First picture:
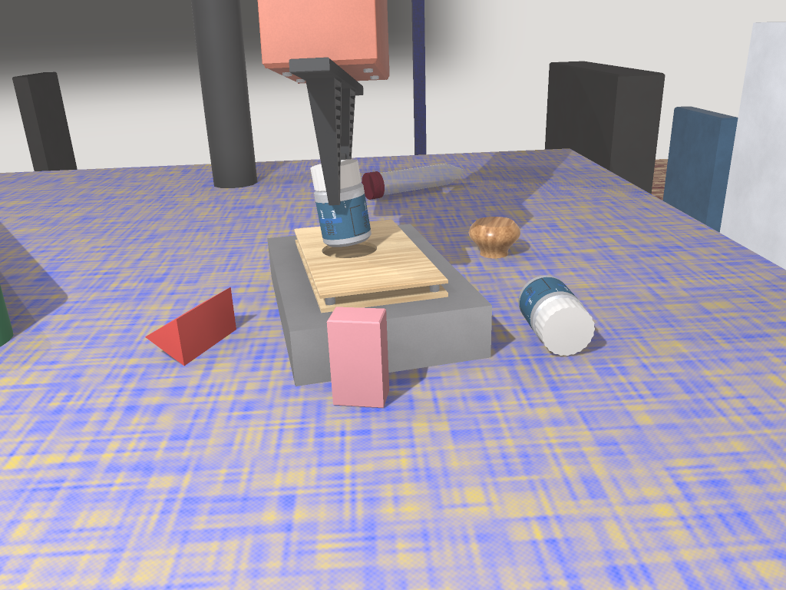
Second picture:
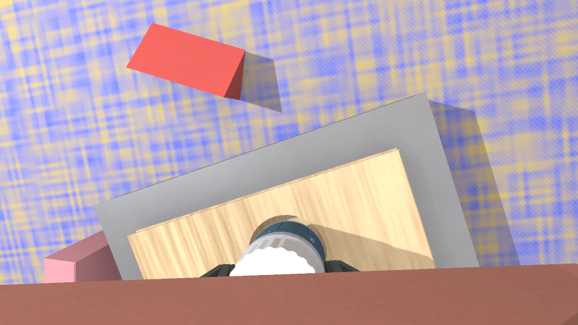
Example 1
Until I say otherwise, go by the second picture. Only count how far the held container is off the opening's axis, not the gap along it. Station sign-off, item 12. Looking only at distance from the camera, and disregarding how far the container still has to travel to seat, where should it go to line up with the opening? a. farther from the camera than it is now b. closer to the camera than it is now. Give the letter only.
a
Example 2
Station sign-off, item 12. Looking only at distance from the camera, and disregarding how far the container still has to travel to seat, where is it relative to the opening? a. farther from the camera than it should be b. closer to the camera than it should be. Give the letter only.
b
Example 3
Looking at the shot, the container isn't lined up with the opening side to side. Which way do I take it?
Left
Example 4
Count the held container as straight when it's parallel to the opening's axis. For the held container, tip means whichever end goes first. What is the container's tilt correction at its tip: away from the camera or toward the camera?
The tip needs 8° toward the camera.
